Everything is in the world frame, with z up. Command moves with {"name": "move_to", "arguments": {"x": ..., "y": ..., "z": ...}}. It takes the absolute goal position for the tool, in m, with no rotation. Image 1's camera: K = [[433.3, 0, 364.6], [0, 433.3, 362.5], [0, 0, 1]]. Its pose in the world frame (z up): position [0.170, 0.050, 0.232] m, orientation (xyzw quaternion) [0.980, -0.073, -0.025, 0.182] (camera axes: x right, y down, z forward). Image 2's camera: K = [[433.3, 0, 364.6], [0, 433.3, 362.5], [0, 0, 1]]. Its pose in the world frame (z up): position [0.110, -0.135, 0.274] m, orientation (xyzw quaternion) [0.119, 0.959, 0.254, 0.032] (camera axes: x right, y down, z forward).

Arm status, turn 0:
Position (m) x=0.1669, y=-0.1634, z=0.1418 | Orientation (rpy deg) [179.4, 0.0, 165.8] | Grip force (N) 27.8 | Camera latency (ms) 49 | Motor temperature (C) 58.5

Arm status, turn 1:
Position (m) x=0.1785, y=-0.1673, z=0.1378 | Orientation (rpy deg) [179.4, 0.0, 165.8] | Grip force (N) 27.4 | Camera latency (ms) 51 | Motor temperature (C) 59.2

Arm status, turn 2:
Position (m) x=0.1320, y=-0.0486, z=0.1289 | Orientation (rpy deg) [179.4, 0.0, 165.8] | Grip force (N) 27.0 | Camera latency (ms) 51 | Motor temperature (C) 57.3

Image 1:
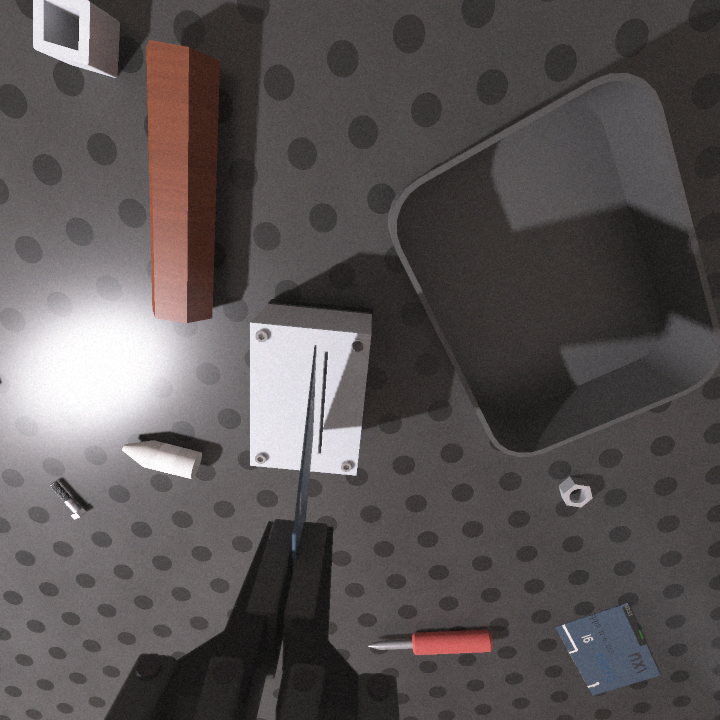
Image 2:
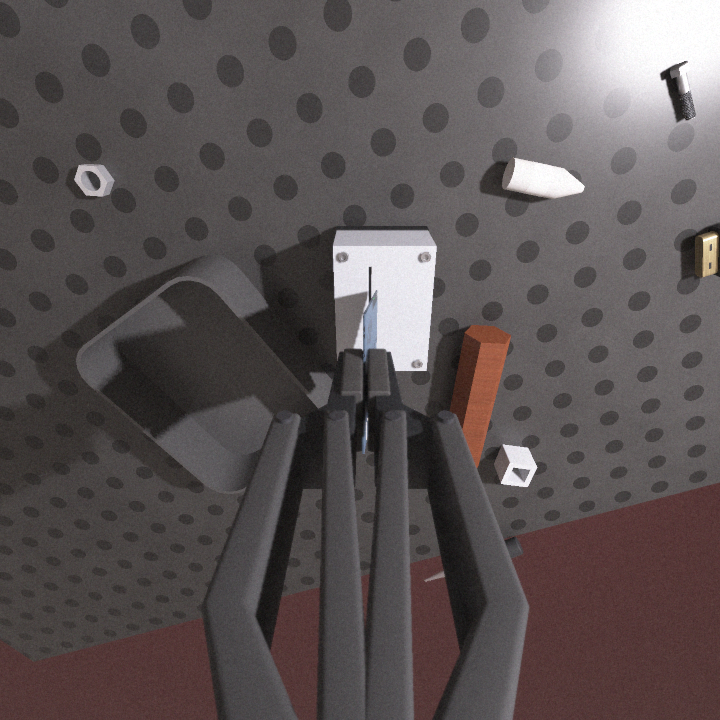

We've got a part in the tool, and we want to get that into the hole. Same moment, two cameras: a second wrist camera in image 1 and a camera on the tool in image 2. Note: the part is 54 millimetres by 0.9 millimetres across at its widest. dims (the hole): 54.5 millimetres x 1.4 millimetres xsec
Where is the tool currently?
x=0.1320, y=-0.0486, z=0.1289
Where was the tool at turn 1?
x=0.1785, y=-0.1673, z=0.1378
